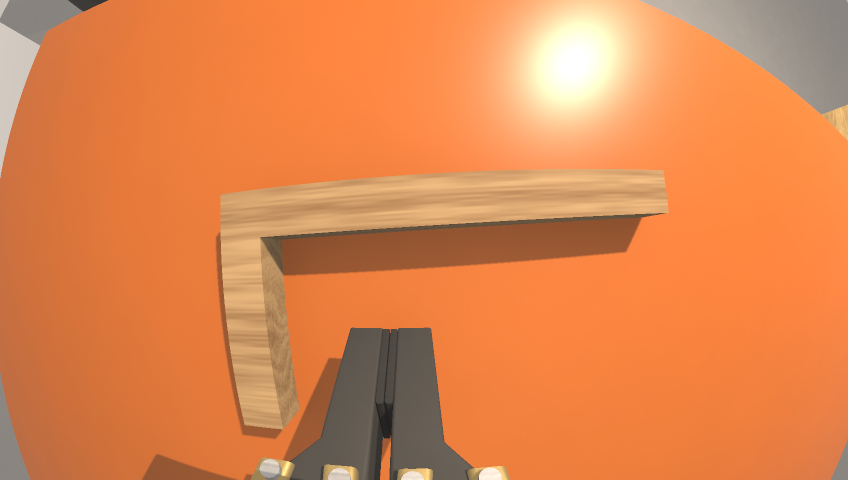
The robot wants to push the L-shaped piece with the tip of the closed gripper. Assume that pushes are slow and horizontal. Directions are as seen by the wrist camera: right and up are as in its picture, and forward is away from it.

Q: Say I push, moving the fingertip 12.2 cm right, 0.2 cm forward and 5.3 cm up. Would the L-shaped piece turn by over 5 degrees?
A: No.

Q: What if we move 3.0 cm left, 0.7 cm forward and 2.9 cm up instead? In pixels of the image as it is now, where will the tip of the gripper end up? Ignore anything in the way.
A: (303, 254)
